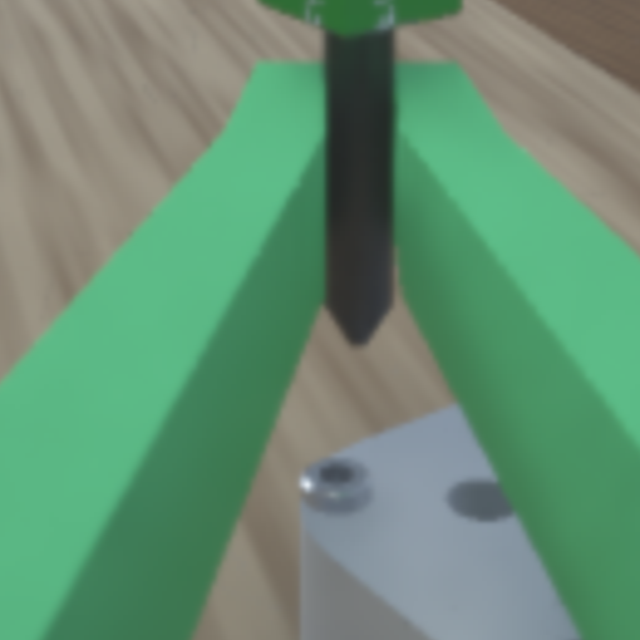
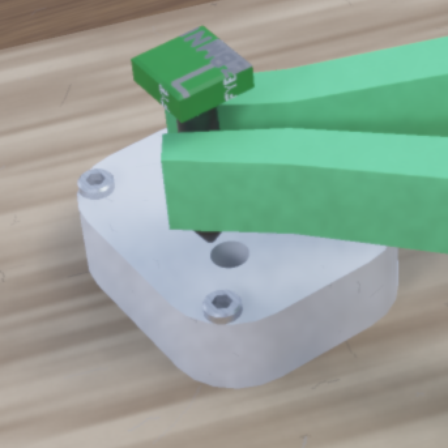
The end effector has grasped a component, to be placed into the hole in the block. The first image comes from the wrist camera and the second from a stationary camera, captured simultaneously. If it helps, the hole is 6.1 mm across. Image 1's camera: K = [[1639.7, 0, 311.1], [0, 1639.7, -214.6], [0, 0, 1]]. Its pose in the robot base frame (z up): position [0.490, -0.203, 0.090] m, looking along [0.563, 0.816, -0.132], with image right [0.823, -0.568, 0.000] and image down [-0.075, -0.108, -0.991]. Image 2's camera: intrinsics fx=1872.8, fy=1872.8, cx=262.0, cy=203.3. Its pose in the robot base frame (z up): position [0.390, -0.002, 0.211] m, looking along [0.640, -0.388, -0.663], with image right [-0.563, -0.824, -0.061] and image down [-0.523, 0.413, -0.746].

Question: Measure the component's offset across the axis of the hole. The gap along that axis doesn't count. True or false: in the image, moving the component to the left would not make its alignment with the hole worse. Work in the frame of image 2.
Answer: False
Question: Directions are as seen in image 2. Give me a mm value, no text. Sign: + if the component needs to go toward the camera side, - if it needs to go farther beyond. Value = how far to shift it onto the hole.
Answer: -10
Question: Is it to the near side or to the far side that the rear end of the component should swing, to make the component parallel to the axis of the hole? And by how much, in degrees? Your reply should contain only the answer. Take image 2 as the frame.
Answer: 0°
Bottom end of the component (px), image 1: [358, 342]
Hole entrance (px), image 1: [483, 500]
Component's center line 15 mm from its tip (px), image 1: [358, 168]
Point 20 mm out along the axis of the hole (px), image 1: [486, 269]
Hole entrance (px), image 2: [229, 254]
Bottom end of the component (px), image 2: [210, 239]
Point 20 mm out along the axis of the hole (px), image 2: [220, 155]
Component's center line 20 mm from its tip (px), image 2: [199, 133]
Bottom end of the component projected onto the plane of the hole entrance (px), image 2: [217, 302]
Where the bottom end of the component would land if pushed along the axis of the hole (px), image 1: [357, 488]
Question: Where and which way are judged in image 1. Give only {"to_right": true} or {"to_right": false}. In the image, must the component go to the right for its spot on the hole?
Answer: {"to_right": true}
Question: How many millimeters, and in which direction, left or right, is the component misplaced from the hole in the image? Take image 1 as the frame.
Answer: 10 mm, left
